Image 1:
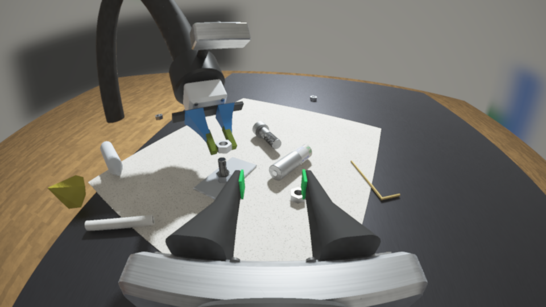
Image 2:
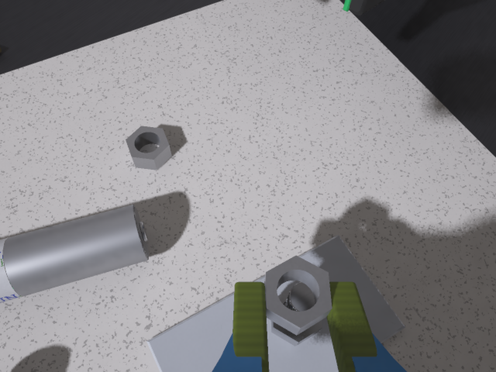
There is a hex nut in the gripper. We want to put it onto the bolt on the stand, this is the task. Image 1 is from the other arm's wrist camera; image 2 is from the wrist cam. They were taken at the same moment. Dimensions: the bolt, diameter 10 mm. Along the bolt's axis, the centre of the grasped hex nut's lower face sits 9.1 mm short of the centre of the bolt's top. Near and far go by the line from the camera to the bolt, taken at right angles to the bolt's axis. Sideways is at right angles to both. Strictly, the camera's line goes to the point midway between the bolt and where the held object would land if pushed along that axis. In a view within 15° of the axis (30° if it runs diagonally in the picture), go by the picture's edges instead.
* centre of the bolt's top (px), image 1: (221, 159)
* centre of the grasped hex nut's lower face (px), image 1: (223, 150)
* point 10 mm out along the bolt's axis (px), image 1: (221, 151)
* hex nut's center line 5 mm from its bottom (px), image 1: (223, 146)
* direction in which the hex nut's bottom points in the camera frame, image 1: [-0.06, 0.85, 0.53]
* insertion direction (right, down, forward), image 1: [-0.03, 0.86, 0.51]
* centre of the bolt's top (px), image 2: (306, 297)
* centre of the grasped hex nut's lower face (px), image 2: (294, 299)
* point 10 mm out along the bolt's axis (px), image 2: (311, 287)
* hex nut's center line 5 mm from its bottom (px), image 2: (296, 294)
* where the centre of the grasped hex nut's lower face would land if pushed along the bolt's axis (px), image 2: (290, 307)
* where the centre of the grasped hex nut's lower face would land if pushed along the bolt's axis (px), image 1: (224, 156)
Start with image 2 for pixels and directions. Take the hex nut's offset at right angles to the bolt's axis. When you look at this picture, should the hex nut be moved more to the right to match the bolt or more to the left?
right
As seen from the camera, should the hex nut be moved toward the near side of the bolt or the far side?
far
